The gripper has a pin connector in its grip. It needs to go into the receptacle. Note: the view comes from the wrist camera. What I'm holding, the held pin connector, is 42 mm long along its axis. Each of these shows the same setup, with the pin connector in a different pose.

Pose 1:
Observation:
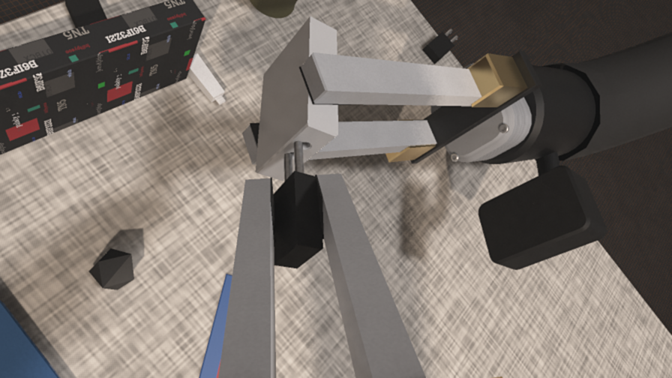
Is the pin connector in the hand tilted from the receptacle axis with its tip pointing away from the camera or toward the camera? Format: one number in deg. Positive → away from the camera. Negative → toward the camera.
4
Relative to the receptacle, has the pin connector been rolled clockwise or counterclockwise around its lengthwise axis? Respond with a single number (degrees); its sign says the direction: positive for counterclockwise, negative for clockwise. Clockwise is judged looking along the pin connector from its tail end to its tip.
3
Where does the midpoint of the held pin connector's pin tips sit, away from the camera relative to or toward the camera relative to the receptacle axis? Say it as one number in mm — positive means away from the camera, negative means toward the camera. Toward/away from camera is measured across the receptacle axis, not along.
-2.5
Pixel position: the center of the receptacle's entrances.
(299, 150)
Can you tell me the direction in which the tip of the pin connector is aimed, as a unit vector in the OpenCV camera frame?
[-0.08, -0.85, 0.52]

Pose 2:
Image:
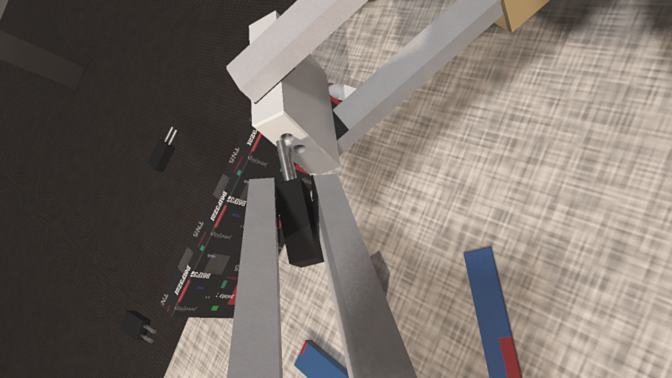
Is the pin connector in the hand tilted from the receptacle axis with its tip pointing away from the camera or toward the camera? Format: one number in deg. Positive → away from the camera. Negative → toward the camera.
-16
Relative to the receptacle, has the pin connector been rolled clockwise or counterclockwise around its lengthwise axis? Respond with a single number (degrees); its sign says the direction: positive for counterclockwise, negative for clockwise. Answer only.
-18
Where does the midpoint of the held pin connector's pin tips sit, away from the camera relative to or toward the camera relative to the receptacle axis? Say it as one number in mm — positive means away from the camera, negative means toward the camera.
-1.8
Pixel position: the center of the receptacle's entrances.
(293, 143)
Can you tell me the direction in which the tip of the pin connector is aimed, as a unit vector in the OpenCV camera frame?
[-0.22, -0.94, 0.25]

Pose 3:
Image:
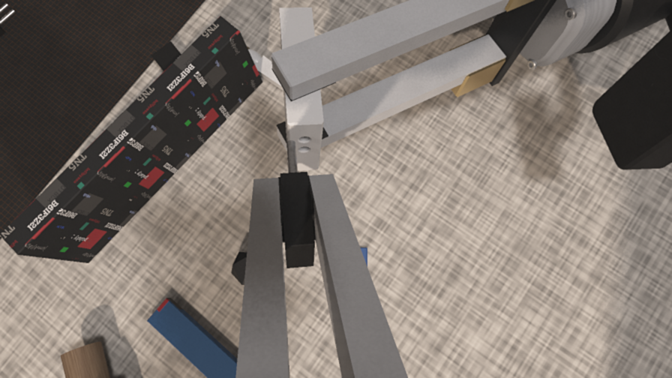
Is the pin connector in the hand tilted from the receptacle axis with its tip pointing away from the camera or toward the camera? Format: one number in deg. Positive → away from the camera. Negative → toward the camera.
10
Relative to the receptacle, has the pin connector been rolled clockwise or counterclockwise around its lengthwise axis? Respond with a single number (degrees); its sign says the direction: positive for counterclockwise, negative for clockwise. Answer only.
0
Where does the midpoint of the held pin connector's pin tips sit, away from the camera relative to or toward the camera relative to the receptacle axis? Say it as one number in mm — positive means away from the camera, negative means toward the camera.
-6.0
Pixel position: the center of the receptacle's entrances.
(304, 144)
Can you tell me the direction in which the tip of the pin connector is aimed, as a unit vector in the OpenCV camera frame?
[-0.12, -0.84, 0.52]

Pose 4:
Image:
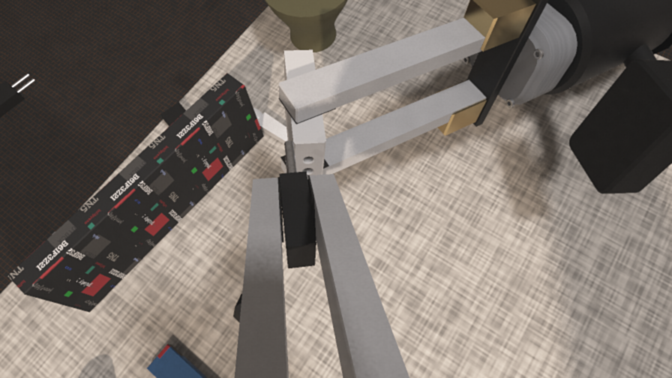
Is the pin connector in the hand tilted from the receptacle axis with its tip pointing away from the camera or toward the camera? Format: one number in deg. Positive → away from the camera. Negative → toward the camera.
0
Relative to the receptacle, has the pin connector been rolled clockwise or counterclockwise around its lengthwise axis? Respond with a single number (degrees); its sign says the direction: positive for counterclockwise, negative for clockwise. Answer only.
1
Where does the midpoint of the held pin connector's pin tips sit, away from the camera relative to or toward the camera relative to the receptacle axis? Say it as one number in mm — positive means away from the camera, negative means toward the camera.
-22.5
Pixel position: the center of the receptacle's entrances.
(308, 165)
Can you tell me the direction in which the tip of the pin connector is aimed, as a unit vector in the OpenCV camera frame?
[-0.15, -0.84, 0.52]

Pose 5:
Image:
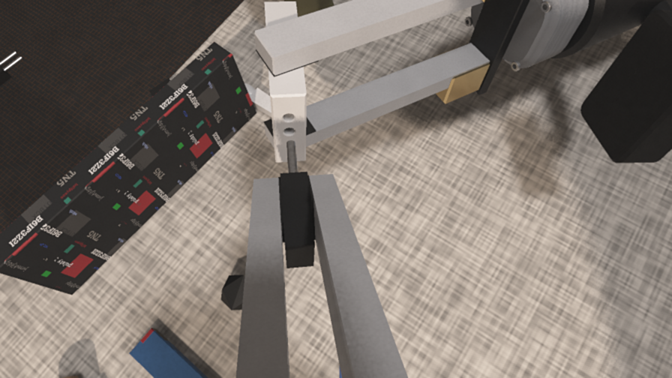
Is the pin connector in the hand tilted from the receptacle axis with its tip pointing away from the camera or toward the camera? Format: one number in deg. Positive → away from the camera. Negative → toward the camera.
0
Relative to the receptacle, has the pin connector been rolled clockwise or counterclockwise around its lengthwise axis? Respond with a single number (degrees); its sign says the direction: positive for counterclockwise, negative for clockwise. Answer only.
0
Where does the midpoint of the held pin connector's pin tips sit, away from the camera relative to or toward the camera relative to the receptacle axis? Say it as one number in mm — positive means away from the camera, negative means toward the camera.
0.0
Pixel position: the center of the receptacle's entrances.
(288, 125)
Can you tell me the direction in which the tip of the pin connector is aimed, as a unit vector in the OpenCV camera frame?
[-0.12, -0.84, 0.52]

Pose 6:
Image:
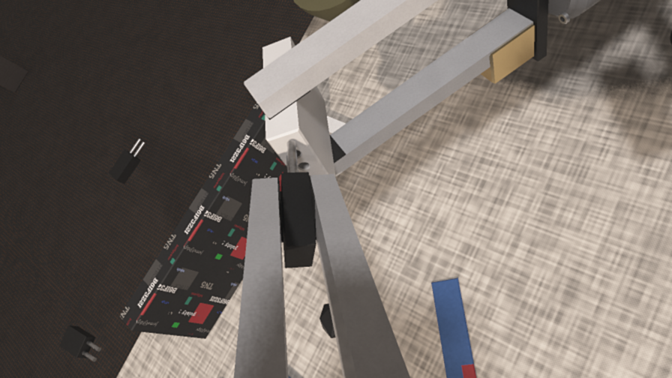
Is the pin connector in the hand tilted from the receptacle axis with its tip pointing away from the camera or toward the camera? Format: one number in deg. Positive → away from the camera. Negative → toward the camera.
-3
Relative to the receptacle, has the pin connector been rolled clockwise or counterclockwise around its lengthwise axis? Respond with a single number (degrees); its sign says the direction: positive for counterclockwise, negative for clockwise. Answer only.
-26
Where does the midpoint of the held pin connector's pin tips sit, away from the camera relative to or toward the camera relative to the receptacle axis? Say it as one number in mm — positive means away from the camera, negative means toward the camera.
-7.4
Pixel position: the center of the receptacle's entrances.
(299, 160)
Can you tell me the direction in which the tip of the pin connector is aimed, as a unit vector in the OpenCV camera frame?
[-0.12, -0.84, 0.52]

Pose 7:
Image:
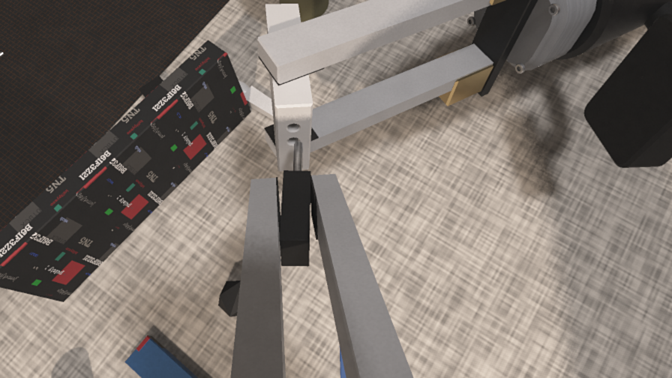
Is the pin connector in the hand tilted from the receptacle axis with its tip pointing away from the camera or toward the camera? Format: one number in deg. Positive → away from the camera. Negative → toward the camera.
7
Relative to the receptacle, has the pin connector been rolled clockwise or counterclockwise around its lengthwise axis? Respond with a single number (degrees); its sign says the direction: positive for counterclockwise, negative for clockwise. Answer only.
1
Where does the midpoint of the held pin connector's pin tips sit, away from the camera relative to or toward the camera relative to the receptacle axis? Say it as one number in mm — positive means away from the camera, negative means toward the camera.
4.6
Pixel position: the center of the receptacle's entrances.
(293, 134)
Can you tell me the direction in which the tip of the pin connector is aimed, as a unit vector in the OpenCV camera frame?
[-0.02, -0.80, 0.60]
